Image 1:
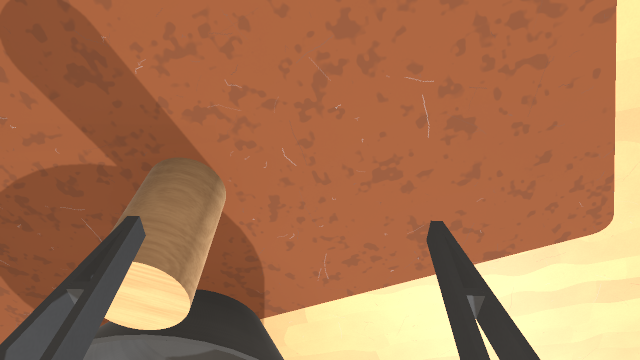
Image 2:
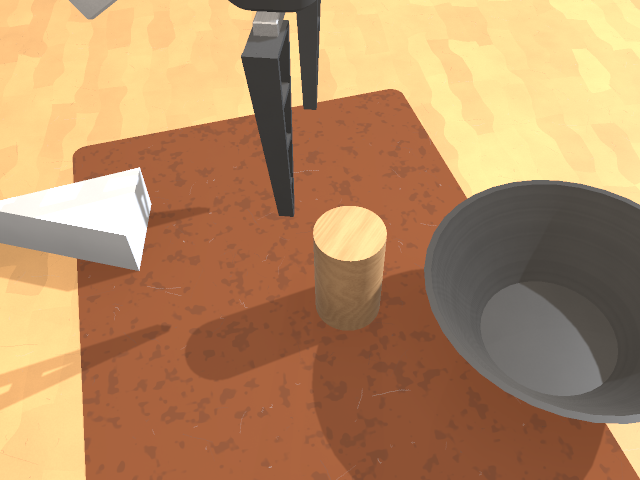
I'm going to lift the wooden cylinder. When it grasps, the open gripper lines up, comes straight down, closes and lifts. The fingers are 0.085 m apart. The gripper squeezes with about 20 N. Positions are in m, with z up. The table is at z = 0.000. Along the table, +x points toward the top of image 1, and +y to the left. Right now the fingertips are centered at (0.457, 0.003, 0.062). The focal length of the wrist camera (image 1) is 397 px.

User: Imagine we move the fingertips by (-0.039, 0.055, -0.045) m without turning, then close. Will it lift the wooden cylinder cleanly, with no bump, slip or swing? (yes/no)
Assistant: yes

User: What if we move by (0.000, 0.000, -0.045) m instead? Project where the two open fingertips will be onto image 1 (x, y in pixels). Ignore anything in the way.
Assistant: (185, 148) and (403, 152)

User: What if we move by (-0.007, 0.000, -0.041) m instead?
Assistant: (186, 169) and (403, 172)
